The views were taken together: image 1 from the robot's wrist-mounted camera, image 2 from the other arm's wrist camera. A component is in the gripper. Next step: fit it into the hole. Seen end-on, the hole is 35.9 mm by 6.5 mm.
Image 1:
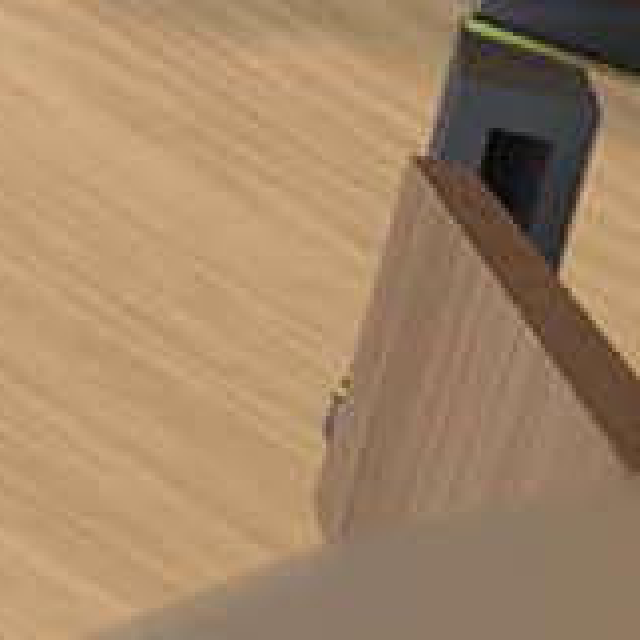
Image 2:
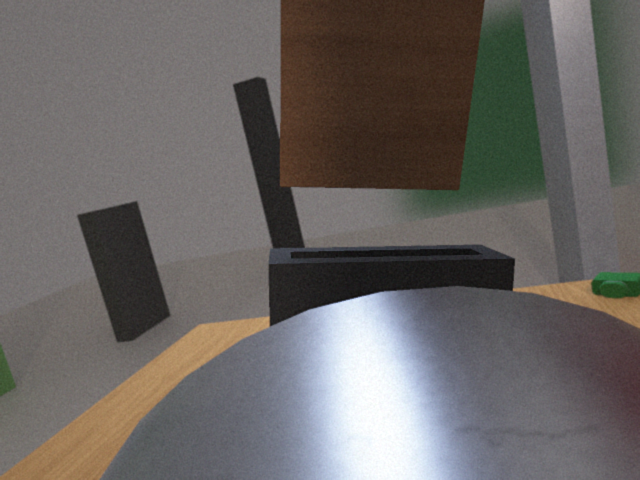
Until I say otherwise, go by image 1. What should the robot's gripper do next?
Tilt the component's tail end 11° left, pivoting on its tip. Roll it 2° counterclockwise, as seen from its tail end. Move the component 8 mm right. Then push it straight in.
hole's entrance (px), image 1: (477, 302)
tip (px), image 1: (390, 336)
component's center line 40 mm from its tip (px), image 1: (466, 505)
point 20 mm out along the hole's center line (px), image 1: (479, 363)
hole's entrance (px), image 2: (385, 253)
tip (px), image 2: (368, 185)
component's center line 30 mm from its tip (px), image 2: (379, 22)
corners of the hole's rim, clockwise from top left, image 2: (290, 251), (469, 248), (483, 254), (291, 258)
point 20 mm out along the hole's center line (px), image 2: (387, 145)
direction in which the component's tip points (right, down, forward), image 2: [-0.03, 0.94, 0.34]
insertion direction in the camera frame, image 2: [0.00, 0.99, 0.17]
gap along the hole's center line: 12 mm
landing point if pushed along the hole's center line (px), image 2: (367, 245)
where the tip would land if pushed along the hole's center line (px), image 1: (394, 300)
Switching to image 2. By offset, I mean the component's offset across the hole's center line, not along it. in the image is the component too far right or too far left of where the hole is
too far left
